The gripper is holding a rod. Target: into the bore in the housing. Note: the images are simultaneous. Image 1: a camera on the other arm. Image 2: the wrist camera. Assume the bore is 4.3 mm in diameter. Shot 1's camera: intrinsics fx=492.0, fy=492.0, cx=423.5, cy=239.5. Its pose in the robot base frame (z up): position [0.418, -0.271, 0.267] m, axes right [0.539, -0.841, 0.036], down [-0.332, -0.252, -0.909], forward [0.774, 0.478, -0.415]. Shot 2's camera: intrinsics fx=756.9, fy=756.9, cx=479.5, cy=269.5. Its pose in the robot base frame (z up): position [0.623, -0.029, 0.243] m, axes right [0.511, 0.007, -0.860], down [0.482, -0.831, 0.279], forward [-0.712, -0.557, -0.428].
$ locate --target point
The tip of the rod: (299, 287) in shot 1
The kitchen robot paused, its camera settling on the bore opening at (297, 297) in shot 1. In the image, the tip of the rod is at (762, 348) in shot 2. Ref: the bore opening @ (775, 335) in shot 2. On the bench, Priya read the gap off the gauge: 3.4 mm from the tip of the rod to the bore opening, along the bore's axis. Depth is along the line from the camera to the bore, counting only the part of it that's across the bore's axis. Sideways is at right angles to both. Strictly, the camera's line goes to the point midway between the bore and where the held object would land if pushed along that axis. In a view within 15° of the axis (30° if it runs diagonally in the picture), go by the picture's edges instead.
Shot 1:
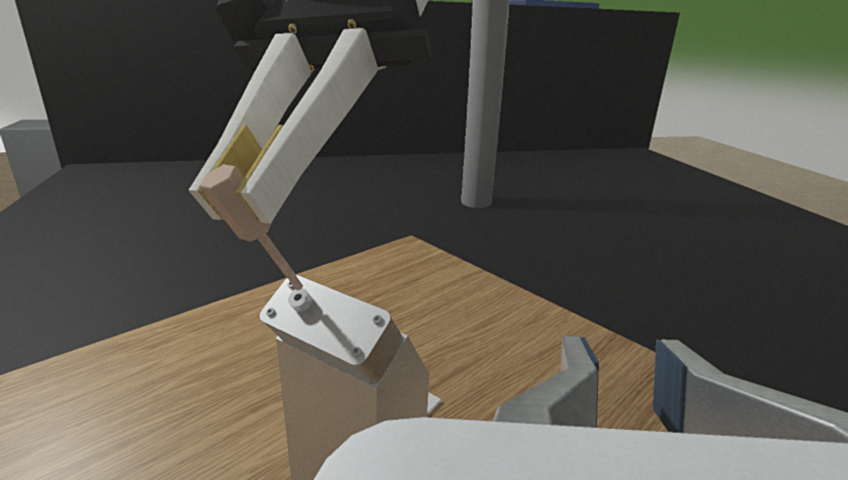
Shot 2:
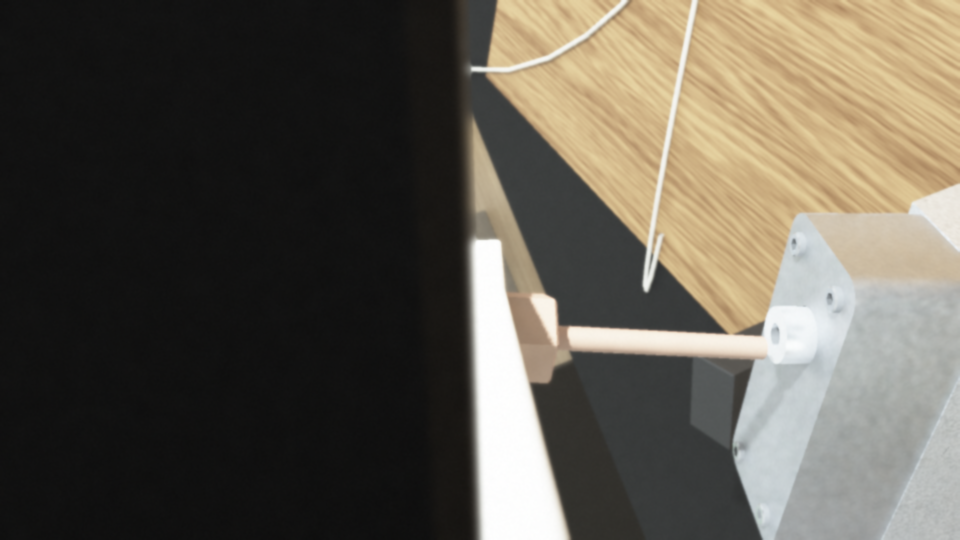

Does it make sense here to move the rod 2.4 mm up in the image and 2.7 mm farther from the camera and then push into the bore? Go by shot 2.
No. Tilt the rod's rear end 2° down in the image and 8° farther from the camera, pivoting on its leading end. Then make that move, and push it straight in.
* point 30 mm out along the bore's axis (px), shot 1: (267, 260)
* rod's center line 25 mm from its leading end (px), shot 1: (272, 251)
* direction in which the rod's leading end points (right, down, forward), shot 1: [0.30, 0.70, 0.65]
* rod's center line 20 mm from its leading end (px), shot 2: (653, 342)
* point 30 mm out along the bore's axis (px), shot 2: (609, 333)
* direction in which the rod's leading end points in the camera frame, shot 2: [0.99, 0.06, 0.14]
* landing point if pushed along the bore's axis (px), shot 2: (781, 348)
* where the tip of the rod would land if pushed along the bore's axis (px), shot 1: (302, 291)
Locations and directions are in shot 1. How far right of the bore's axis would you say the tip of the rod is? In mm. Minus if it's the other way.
3.4
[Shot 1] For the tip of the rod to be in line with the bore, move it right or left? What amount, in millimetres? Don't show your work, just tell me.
3.4 mm left
